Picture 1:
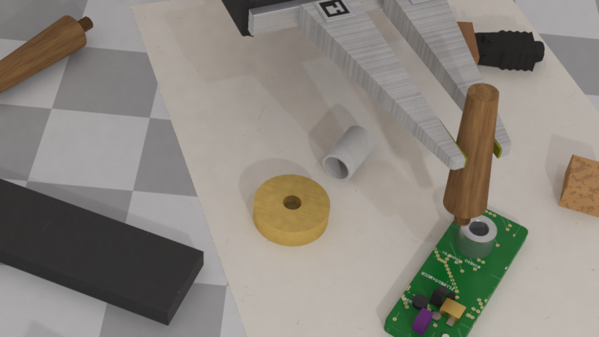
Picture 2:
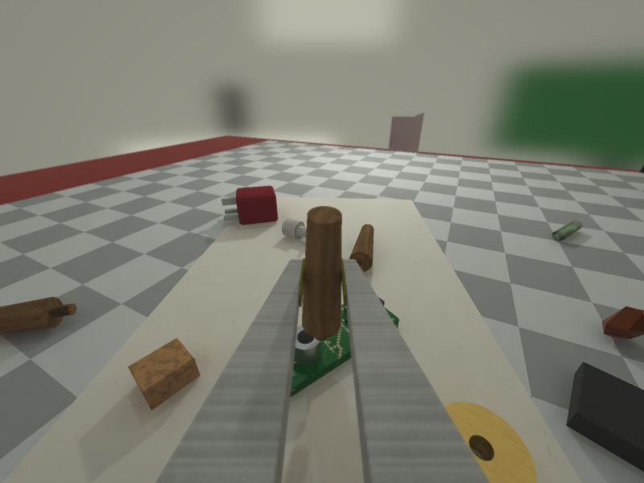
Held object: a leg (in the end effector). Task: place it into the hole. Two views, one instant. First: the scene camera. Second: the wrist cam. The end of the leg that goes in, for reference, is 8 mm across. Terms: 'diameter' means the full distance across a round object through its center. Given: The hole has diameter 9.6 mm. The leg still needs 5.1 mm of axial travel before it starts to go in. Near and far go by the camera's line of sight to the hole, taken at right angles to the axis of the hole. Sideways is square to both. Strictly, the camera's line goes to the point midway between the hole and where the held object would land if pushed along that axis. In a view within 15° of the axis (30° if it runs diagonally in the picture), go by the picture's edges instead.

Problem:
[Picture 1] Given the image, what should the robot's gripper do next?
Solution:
Swing the leg's top 6 degrees right and 4 degrees to the near side, pivoting on its lower end. Move the leg 8.8 mm right and 3.6 mm to the far side. Then push it straight in.

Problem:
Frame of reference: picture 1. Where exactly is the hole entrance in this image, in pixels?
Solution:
(478, 228)

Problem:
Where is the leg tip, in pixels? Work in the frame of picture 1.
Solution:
(461, 221)

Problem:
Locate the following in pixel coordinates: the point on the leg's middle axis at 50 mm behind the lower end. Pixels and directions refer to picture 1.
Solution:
(475, 141)

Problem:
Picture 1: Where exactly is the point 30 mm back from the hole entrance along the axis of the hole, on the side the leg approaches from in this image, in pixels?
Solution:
(492, 187)

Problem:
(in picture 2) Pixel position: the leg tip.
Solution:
(320, 335)

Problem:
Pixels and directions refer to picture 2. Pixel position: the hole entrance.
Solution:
(305, 336)

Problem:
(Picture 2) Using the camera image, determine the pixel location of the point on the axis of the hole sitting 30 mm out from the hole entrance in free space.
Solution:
(303, 296)

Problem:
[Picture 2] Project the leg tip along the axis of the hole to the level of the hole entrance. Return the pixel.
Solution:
(321, 341)

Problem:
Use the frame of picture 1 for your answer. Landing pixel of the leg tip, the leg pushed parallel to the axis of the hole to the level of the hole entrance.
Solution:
(459, 227)

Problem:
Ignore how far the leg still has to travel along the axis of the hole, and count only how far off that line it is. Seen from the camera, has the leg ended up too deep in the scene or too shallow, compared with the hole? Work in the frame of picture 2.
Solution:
Too shallow

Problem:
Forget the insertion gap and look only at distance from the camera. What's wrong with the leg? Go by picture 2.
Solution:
Too close to the camera.
